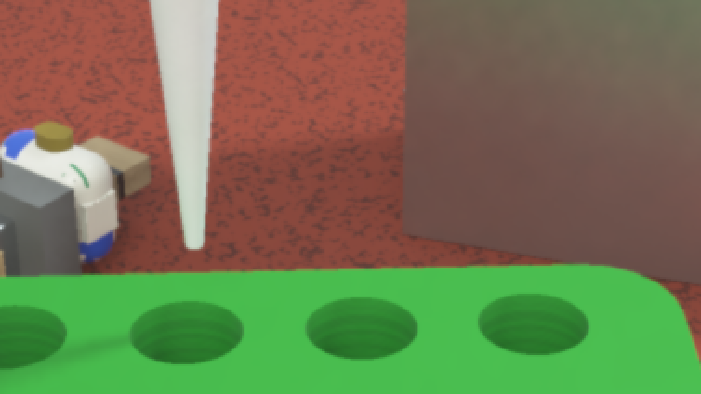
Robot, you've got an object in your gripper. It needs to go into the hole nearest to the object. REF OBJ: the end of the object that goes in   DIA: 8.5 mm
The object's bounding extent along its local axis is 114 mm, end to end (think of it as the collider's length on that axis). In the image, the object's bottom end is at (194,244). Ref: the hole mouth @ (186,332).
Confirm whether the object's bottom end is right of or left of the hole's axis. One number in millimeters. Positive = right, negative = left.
1.2

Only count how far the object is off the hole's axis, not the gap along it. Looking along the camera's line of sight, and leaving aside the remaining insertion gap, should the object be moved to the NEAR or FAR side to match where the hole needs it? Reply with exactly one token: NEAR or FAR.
NEAR

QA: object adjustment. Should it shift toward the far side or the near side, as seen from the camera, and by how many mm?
Near side, 1.5 mm

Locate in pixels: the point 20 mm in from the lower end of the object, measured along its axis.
(186,62)

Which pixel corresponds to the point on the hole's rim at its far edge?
(185,301)

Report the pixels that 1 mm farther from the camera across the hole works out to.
5.5

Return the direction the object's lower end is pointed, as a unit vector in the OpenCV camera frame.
[-0.05, 0.82, 0.56]

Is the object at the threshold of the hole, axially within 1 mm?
no

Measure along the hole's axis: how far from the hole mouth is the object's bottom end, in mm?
9.4 mm

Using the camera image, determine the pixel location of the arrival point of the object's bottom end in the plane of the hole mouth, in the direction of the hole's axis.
(198,323)

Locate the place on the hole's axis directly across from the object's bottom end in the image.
(182,253)
